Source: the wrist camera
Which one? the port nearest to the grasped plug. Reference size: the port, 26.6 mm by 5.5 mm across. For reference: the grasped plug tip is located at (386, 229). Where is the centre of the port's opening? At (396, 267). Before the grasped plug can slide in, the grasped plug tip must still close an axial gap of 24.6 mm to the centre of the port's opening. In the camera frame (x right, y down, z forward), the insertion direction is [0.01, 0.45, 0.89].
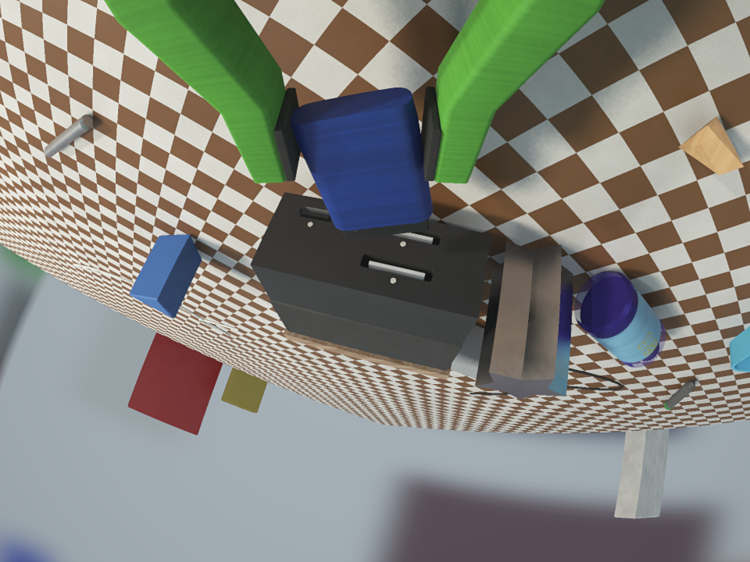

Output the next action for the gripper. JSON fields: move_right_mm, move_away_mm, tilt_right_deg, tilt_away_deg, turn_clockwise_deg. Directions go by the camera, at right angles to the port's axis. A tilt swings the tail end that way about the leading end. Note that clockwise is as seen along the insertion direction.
{"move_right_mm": 4.0, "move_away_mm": 0.4, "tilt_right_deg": 12, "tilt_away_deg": -4, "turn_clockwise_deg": 14}

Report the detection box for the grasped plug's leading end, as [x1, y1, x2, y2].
[345, 218, 429, 240]

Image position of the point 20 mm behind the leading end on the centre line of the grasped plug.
(373, 183)

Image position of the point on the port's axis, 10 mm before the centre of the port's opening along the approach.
(398, 253)

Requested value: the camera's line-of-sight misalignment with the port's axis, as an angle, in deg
29

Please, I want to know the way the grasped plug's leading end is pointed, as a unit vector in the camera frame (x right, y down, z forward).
[0.21, 0.52, 0.83]

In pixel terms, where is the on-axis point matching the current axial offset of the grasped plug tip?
(400, 229)

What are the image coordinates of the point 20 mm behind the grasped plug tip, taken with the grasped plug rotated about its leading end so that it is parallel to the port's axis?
(388, 187)

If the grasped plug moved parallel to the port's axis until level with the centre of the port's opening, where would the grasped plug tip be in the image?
(385, 268)
